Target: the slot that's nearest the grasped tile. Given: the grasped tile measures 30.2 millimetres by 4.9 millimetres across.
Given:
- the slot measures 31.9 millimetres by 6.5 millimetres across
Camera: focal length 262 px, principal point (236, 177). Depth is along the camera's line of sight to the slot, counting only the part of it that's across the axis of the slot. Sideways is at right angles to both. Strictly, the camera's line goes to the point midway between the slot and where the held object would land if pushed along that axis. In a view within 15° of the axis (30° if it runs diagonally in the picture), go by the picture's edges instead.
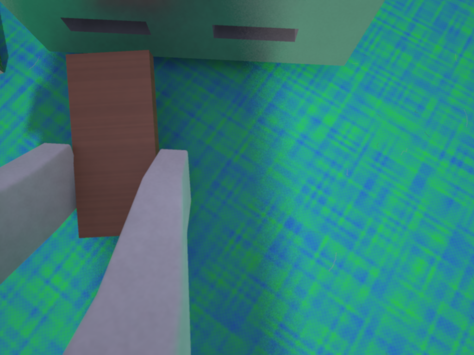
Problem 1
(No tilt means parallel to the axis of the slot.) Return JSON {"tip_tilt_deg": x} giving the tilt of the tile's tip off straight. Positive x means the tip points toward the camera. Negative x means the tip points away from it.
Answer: {"tip_tilt_deg": 9}

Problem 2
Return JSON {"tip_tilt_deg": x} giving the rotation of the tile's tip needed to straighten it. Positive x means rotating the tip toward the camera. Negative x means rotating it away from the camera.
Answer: {"tip_tilt_deg": -9}

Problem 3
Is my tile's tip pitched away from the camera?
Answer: No.

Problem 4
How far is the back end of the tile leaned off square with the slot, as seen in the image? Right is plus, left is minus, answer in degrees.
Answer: 13°

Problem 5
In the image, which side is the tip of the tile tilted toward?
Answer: Left

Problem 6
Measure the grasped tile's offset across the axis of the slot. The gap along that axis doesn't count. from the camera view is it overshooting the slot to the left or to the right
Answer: to the right
